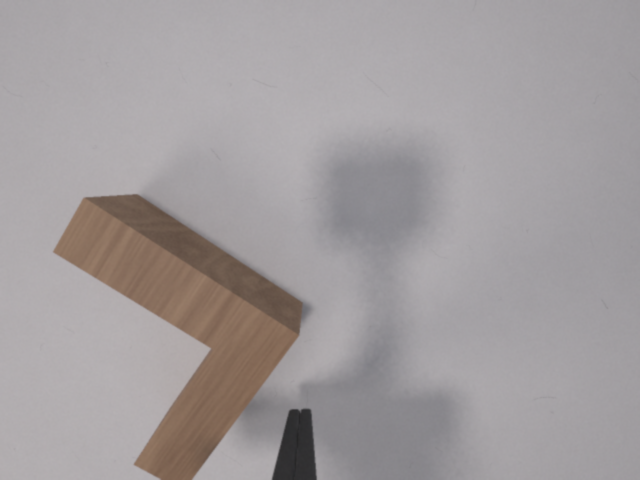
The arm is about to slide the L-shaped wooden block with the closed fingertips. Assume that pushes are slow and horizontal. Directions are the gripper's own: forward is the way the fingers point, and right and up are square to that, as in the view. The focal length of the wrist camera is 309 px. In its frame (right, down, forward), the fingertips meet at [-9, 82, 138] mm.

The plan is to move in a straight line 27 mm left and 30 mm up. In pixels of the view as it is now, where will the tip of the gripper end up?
[235, 362]

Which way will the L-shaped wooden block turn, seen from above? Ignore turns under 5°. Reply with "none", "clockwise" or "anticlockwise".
none

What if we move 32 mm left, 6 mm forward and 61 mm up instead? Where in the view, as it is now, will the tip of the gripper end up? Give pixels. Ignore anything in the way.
[220, 289]

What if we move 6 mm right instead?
[315, 421]

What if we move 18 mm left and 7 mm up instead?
[259, 408]

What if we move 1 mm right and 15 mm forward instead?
[303, 398]

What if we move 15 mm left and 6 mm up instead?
[266, 410]

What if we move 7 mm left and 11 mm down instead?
[286, 444]
